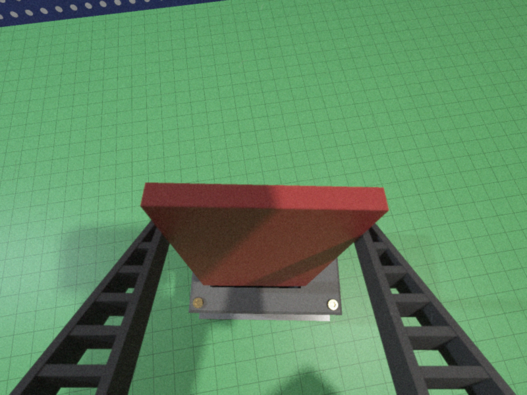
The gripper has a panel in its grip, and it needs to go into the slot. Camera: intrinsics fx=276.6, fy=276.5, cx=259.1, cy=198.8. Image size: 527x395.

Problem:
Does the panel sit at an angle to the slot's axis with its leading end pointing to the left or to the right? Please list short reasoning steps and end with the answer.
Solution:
Leading end at (254, 280)
50 mm back along its center line: (258, 253)
If it were straight, that would be at (251, 270)
The difference has a component of 7.1 px to the right
At about 2.88 px/mm, that's 7.1 / 2.88 = 2.5 mm
Its tail end leans asin(2.5 / 50) = 3° that way, so its leading end points to the left
=> left
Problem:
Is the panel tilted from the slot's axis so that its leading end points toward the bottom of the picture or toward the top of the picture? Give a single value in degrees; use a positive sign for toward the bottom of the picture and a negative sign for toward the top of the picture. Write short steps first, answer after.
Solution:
Leading end at (254, 280)
50 mm back along its center line: (258, 253)
If it were straight, that would be at (251, 270)
The difference has a component of 17.5 px toward the top of the picture
At about 2.93 px/mm, that's 17.5 / 2.93 = 6.0 mm
Its tail end leans asin(6.0 / 50) = 7° that way, so its leading end points toward the bottom of the picture
=> 7
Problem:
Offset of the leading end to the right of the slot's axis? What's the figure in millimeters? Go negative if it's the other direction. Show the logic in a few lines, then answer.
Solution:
Leading end at (254, 280), slot at (255, 282)
Gap along the axis ≈ 18.6 mm
Pushed straight in, it lands at (255, 282)
Its miss has a component of 0.1 px to the left
Scale that way ≈ 1.74 px/mm
Offset = 0.1 / 1.74 = 0.1 mm
=> -0.1
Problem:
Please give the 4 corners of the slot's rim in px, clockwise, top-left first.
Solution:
(210, 276), (300, 277), (301, 288), (210, 287)
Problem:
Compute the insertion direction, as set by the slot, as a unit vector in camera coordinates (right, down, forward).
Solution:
[0.01, 0.34, 0.94]
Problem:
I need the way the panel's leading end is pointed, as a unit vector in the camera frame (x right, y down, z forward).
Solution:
[-0.04, 0.45, 0.89]
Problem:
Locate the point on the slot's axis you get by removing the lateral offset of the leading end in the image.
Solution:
(254, 280)
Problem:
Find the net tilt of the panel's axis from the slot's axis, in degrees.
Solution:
7 degrees
